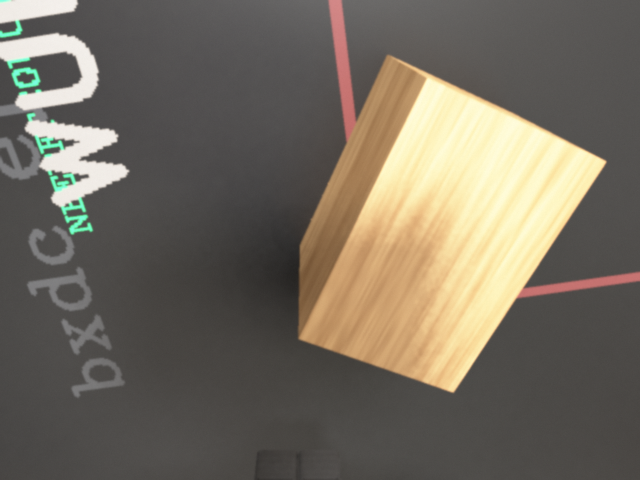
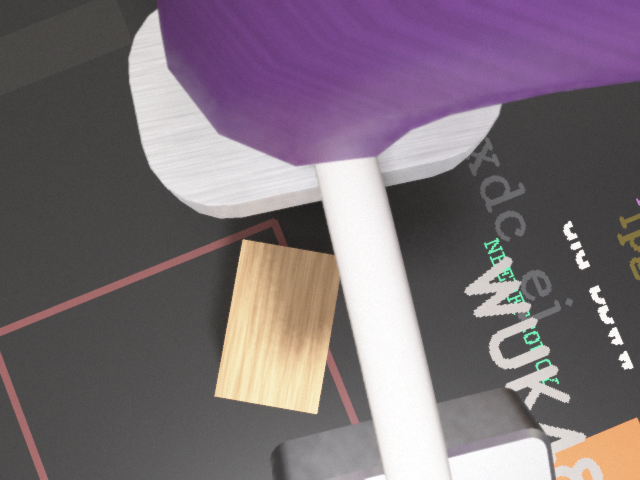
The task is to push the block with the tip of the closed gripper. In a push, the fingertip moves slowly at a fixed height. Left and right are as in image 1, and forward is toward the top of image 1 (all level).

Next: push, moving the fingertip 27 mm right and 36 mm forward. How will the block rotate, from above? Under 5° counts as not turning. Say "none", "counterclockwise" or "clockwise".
counterclockwise

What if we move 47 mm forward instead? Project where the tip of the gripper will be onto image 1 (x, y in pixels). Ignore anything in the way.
(294, 293)
